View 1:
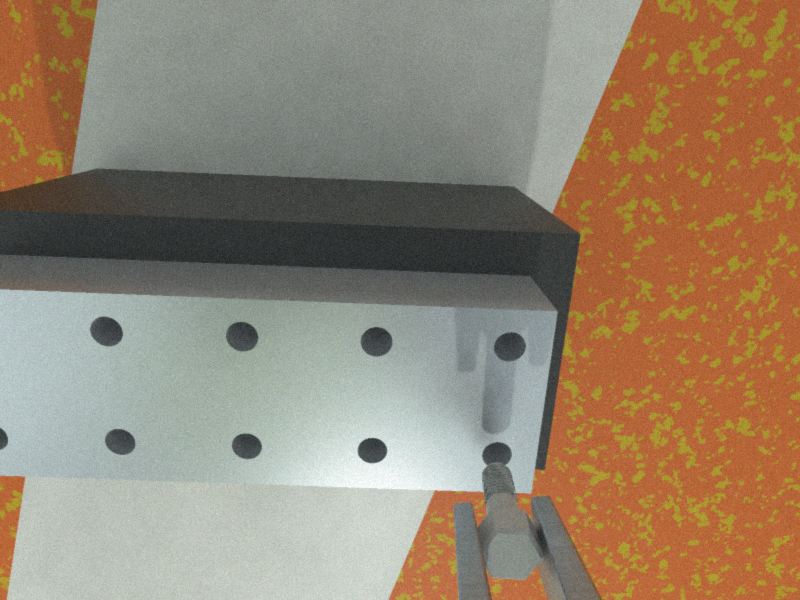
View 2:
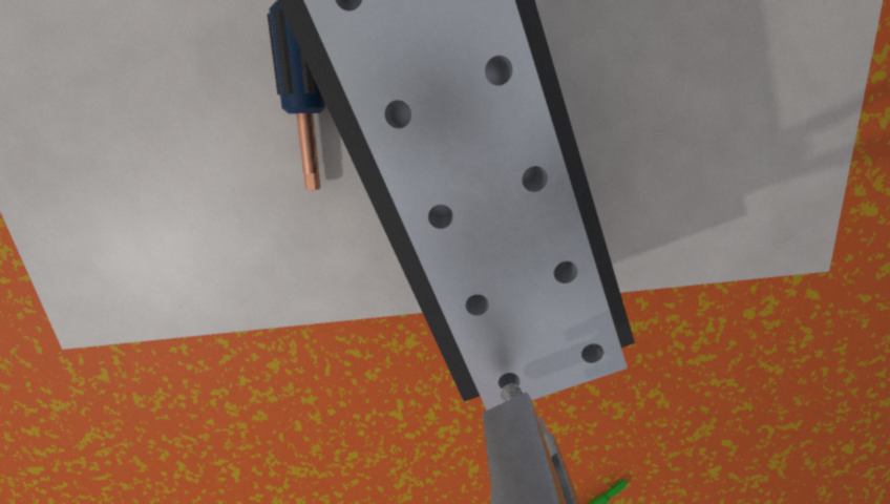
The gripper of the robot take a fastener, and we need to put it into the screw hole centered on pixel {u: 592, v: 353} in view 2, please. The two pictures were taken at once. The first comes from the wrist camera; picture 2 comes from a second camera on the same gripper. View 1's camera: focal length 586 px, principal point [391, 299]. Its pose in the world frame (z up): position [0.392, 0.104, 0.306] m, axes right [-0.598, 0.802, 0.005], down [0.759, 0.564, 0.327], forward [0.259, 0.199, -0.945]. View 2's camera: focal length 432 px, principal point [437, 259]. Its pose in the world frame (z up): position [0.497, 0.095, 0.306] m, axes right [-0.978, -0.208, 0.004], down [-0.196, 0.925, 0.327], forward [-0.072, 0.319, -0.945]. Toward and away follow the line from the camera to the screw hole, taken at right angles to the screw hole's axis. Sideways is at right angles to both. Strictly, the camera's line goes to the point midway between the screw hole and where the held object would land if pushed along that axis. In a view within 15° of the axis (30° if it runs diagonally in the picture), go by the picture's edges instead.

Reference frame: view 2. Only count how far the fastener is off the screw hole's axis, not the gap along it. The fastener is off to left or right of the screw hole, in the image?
Left
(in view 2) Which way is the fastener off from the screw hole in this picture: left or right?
left
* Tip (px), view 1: [496, 475]
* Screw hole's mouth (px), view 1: [509, 347]
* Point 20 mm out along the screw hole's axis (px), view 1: [527, 382]
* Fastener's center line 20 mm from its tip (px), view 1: [504, 522]
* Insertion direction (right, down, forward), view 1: [0.00, -0.33, 0.95]
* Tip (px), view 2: [510, 393]
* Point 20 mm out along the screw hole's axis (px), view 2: [613, 386]
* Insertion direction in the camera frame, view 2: [0.00, -0.33, 0.95]
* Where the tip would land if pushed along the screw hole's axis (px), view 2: [507, 378]
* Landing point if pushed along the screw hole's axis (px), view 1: [490, 455]
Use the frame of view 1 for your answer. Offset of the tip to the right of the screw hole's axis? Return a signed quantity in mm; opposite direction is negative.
-14.7
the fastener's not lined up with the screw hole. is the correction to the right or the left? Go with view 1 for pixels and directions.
to the right
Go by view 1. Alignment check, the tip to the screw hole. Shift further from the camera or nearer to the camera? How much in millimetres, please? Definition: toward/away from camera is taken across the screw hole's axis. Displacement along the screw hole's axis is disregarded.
Nearer, 29.5 mm
